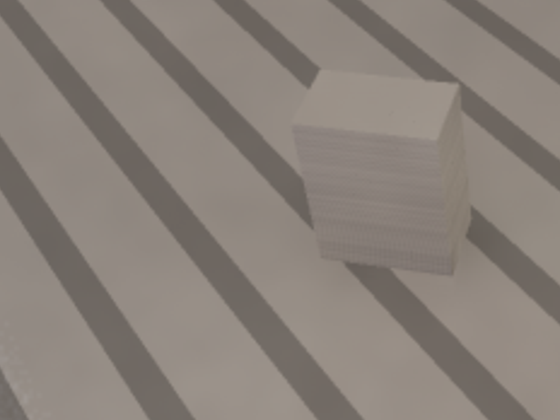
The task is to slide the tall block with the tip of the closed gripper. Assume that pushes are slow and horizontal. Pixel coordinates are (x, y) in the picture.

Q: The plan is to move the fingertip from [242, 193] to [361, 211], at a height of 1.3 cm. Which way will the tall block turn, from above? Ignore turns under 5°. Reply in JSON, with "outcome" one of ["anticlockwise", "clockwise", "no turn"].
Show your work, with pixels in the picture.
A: In the picture, it goes mostly right.
The center of mass is at [387, 174]. Projected to the push's height, it's at [393, 216].
The push's line passes through the center of mass.
Pushing right, through the center of mass, slides it with almost no turn.
Answer: {"outcome": "no turn"}
